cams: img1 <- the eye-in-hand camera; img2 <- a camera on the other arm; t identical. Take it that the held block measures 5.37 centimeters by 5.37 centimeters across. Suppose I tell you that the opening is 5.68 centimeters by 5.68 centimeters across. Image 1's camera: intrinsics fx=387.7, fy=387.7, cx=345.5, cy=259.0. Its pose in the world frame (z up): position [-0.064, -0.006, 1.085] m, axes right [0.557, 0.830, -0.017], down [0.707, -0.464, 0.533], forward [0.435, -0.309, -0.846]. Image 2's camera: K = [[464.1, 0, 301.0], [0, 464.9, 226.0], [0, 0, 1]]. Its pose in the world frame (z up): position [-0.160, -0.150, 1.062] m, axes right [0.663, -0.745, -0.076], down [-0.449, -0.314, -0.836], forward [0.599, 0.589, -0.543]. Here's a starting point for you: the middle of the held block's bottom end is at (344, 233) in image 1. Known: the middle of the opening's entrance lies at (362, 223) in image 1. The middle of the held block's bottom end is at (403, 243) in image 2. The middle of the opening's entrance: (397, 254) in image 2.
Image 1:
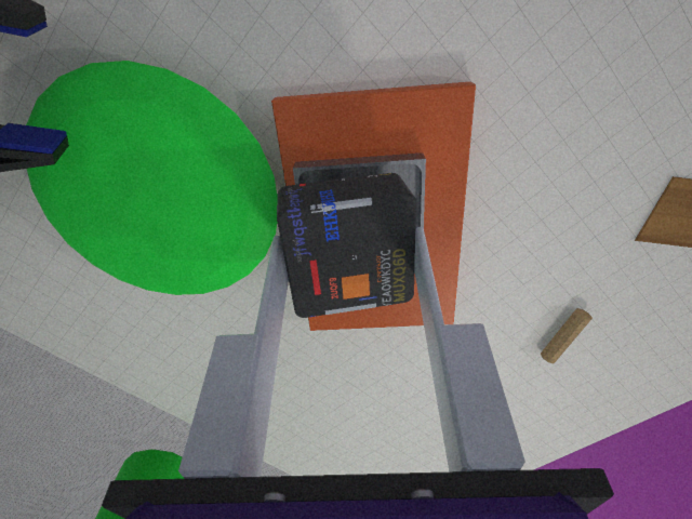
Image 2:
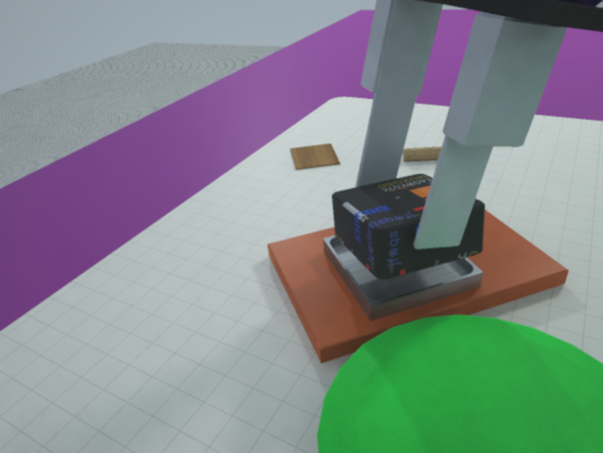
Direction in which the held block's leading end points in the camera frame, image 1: [-0.14, -0.53, 0.83]

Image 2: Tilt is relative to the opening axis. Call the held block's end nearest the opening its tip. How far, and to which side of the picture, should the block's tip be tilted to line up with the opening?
4° to the left

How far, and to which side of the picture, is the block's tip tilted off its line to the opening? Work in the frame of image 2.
4° to the right

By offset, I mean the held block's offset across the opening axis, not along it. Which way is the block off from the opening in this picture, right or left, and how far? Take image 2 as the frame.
Right, 2.9 mm

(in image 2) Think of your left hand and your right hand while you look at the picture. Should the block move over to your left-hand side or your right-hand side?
It should move over to the left-hand side.
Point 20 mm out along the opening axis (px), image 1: (363, 243)
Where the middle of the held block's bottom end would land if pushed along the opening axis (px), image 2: (402, 264)

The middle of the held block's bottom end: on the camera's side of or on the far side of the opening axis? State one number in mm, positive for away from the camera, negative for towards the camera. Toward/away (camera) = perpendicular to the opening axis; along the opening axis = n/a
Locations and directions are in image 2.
-8.2
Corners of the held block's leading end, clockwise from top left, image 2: (335, 235), (422, 214), (483, 252), (380, 281)
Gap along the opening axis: 12.7 mm
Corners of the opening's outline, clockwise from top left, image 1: (296, 171), (422, 162), (419, 268), (311, 274)
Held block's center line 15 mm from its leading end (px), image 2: (403, 215)
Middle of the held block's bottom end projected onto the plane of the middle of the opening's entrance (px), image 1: (344, 221)
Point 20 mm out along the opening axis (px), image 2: (398, 221)

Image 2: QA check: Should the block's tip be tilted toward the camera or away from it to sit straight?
The tip should be tilted 8° away from the camera.

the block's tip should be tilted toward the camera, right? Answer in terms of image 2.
no
